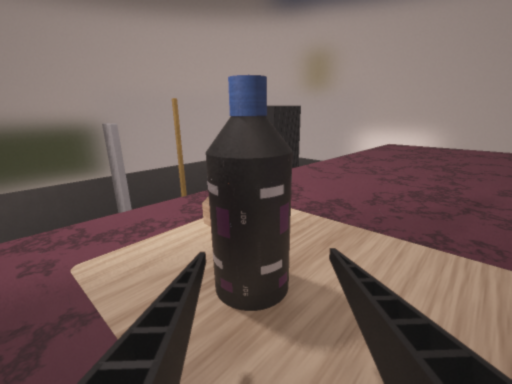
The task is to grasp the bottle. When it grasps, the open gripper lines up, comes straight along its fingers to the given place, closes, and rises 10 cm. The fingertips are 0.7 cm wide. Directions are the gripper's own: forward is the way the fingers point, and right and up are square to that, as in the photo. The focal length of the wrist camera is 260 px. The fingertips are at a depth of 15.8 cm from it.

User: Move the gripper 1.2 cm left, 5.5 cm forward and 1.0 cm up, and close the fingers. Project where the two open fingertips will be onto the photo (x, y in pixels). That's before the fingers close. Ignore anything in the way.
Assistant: [201, 208] and [294, 206]

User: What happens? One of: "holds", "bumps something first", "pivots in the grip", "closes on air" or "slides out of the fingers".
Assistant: holds

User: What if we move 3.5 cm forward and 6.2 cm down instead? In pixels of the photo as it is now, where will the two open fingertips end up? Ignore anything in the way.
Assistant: [218, 301] and [310, 298]

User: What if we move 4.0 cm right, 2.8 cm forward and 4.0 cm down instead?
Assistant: [268, 281] and [366, 278]

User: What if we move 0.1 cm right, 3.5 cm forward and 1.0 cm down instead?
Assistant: [215, 243] and [315, 240]
